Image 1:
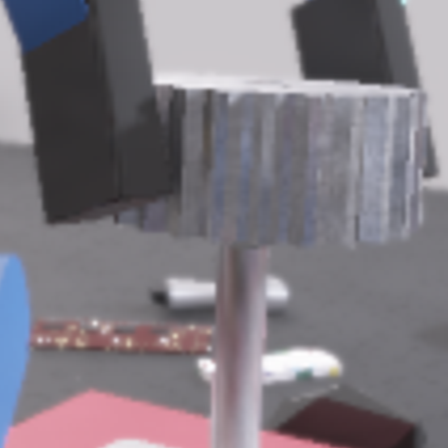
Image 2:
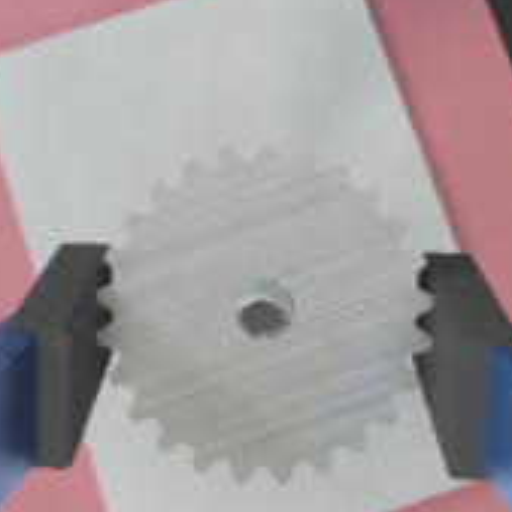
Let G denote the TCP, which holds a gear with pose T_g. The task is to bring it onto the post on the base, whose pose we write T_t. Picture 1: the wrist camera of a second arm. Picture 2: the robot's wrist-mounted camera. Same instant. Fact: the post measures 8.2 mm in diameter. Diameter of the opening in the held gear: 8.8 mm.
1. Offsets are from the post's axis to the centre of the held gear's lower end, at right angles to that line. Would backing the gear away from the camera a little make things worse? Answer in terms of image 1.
No
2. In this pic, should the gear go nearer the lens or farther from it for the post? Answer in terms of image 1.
Farther
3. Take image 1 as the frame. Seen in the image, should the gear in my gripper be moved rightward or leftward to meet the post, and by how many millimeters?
Leftward, 2 mm
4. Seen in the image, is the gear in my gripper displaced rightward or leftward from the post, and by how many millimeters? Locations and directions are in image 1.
Rightward, 2 mm
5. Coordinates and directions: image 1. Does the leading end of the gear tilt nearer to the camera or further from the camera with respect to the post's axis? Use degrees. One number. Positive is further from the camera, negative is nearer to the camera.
0
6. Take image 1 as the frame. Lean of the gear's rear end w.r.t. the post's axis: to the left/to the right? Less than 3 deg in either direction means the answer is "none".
none
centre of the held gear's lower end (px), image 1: [258, 215]
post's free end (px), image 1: [244, 243]
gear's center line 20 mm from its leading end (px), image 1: [265, 87]
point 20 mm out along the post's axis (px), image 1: [250, 117]
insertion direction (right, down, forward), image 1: [-0.05, 0.99, 0.11]
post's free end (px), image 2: [261, 324]
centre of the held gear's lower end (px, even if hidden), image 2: [263, 305]
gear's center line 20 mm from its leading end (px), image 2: [264, 309]
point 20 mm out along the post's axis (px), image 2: [262, 330]
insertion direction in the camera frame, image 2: [-0.01, 0.18, 0.98]
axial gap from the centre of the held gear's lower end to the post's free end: 5 mm
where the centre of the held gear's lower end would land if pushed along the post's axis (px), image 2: [263, 304]
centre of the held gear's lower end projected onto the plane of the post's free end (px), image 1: [257, 247]
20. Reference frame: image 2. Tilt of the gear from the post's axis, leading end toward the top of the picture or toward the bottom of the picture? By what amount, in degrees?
0 deg
